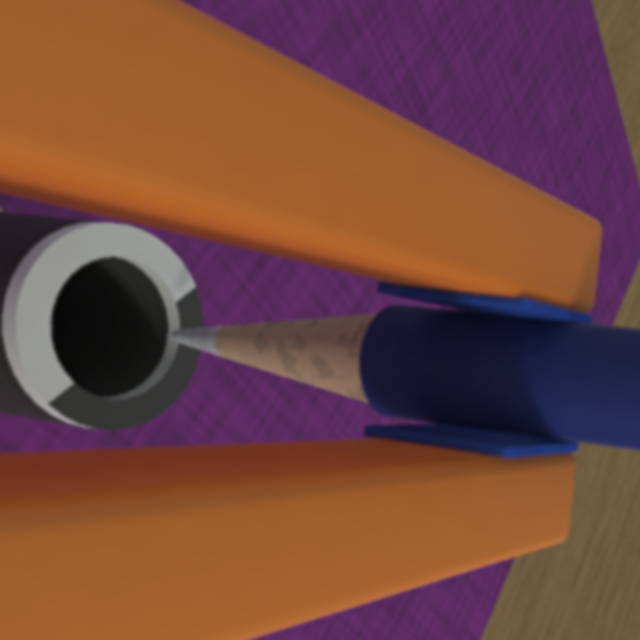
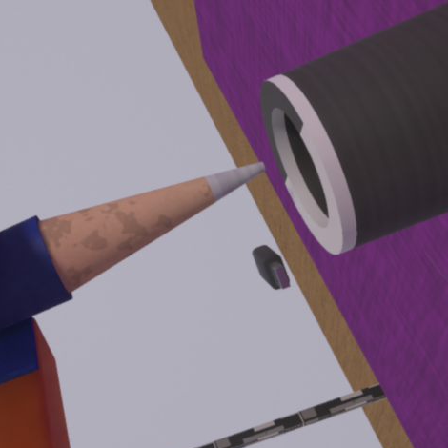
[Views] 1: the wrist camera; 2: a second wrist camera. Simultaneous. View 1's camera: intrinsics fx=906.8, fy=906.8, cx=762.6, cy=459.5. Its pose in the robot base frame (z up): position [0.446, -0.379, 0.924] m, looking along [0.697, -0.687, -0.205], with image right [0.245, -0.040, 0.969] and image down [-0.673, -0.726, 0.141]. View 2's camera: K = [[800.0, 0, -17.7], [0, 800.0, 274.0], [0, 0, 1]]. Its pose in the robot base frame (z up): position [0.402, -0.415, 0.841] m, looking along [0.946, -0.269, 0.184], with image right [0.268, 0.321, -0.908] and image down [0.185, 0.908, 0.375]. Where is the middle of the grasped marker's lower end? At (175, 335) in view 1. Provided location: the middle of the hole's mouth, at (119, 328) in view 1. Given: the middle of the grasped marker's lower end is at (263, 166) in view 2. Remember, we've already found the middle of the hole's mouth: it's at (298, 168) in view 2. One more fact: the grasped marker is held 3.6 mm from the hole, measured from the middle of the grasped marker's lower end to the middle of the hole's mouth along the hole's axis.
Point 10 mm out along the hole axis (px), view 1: (183, 337)
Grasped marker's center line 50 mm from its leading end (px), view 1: (506, 374)
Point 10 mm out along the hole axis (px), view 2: (231, 195)
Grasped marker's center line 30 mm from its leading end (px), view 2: (79, 246)
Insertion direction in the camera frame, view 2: [0.91, -0.38, -0.18]
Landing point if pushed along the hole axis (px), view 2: (286, 156)
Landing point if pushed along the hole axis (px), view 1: (153, 332)
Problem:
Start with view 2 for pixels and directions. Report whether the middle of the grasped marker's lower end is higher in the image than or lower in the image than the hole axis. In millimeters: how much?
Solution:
Higher, 2 mm
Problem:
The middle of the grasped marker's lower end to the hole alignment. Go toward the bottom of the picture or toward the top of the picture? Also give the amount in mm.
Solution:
Down, 2 mm
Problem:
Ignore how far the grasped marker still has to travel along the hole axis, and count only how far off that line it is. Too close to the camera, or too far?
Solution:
Too far.
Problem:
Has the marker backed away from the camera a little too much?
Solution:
Yes
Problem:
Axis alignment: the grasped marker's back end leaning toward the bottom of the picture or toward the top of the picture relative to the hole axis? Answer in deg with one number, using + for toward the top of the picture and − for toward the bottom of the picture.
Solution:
-1.2
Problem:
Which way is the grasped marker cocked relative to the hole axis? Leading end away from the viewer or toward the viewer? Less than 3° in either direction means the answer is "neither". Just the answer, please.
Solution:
neither
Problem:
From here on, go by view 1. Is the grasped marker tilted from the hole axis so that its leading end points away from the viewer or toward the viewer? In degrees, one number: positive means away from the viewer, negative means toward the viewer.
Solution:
1.0
